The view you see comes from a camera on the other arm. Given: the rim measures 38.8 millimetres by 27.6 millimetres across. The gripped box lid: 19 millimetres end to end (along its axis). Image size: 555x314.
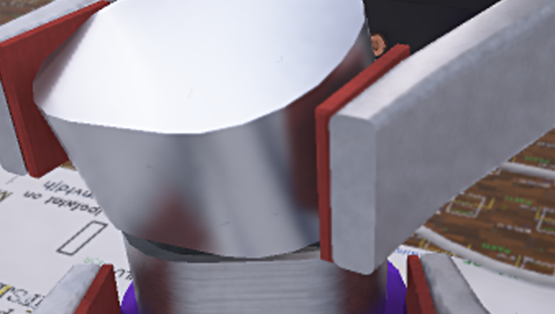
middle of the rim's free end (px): [256, 208]
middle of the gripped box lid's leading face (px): [241, 167]
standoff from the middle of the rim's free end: 8 mm
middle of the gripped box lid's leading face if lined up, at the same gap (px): [251, 159]
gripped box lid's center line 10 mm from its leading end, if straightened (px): [234, 98]
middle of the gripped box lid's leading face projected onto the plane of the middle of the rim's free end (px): [246, 215]
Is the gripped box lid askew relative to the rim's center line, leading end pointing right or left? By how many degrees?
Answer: 14° right
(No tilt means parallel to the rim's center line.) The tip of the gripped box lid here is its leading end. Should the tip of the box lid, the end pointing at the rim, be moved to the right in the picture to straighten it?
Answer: No
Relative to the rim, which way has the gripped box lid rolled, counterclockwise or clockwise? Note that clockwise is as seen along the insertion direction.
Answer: clockwise
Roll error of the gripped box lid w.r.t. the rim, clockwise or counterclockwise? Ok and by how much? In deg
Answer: 29° clockwise
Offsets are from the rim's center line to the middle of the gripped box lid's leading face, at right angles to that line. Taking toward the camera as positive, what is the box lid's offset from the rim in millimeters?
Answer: 2 mm
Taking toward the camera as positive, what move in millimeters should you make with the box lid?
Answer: -2 mm
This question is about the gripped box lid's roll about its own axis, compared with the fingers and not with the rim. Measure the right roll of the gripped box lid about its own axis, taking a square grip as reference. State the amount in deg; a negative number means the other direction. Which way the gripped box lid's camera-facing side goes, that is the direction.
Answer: 1
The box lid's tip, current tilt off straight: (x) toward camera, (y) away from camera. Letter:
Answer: y
